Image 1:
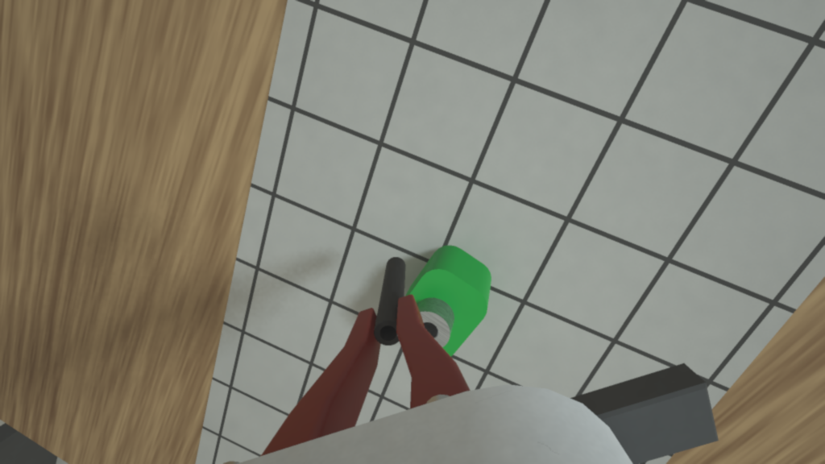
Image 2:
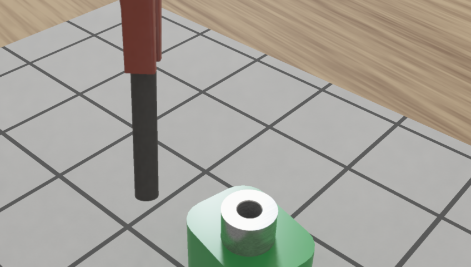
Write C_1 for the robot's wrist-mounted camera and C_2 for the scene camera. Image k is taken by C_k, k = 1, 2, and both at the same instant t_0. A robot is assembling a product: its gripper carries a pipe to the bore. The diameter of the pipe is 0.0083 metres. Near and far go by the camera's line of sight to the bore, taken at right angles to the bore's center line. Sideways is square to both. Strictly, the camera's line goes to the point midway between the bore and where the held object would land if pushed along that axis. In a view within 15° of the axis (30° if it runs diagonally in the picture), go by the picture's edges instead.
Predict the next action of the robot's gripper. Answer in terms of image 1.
Tilt the pipe's back end 10 degrees left and 10 degrees to the far side, pivoting on its tip. Move the pipe 25.6 mm right and 25.8 mm to the far side. Then slide it straight in.
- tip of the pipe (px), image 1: x=395, y=266
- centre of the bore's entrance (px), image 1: x=428, y=331
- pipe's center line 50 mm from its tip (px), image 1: x=389, y=318
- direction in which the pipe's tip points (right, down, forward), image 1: [0.00, -0.25, 0.97]
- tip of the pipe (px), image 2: x=146, y=195
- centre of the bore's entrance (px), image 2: x=249, y=209
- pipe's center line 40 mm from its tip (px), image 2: x=143, y=87
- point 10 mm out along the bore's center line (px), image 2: x=250, y=188
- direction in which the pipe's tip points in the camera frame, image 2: [-0.03, 0.92, 0.40]
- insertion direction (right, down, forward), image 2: [-0.02, 0.79, 0.61]
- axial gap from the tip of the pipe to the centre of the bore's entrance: 5.8 mm
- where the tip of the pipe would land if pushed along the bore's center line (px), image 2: x=147, y=207
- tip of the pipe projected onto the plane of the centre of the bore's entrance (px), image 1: x=399, y=260
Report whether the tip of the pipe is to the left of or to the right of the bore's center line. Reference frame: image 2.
left
